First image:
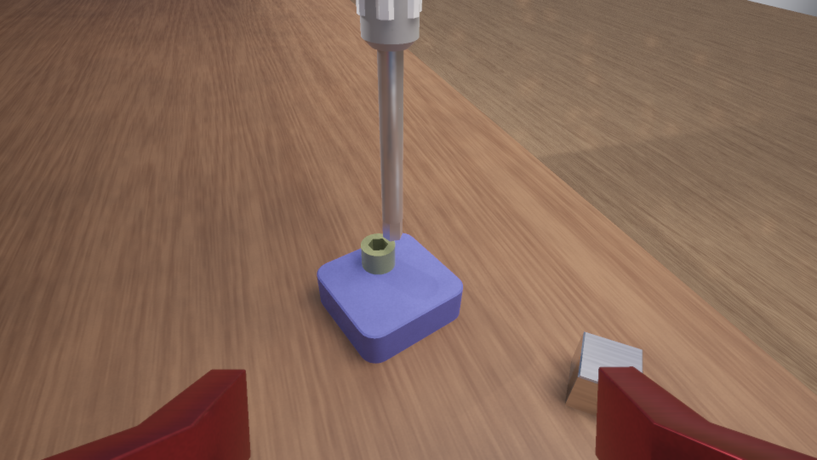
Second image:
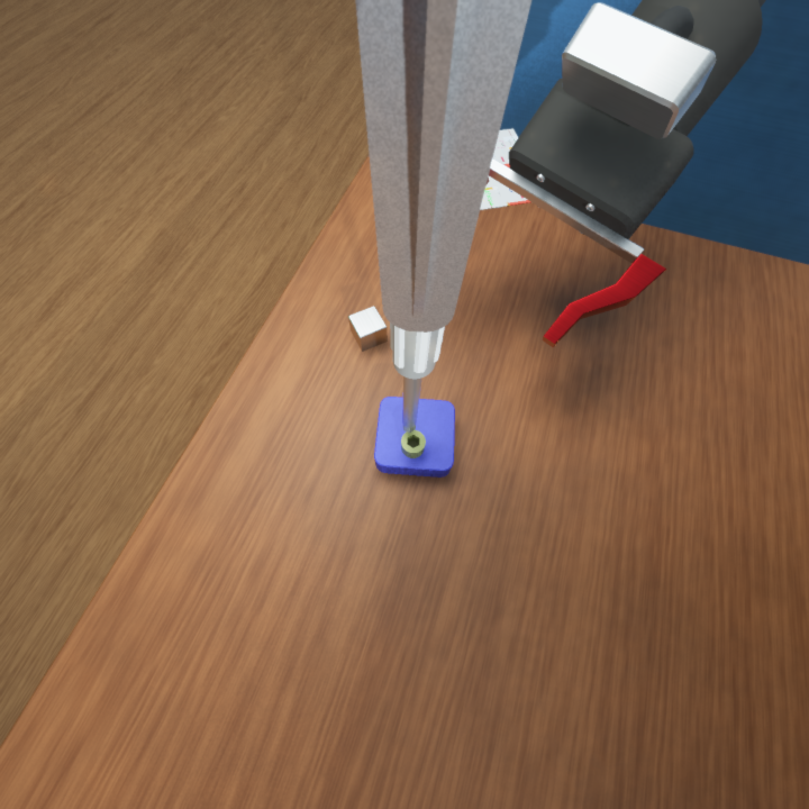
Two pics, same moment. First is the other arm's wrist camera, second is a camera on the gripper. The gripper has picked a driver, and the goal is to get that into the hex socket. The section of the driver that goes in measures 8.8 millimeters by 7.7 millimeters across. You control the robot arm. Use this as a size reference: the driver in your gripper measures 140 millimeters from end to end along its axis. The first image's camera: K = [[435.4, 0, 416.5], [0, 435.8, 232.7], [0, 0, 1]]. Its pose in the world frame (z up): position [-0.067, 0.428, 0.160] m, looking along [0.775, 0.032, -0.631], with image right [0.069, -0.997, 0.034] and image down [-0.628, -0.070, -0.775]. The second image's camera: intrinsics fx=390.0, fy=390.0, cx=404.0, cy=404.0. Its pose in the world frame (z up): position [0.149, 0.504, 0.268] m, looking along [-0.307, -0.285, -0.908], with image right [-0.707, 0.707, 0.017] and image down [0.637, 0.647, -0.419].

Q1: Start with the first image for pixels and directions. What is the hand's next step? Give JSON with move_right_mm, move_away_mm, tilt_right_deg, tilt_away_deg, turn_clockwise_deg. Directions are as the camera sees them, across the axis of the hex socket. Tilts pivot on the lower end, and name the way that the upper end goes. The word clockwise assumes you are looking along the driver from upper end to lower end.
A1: {"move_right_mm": -6.6, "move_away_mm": 3.6, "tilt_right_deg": 1, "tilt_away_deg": -1, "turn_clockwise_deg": 10}
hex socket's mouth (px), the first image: [378, 244]
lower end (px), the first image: [392, 236]
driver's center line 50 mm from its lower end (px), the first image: [391, 130]
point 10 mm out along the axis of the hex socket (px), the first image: [377, 227]
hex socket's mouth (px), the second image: [413, 441]
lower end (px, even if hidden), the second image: [408, 426]
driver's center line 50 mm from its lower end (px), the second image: [411, 392]
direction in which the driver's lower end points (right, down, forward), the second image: [-0.02, 0.41, 0.91]
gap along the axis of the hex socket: 7.7 mm
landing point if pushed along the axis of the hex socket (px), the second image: [408, 431]
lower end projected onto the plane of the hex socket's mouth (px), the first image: [392, 249]
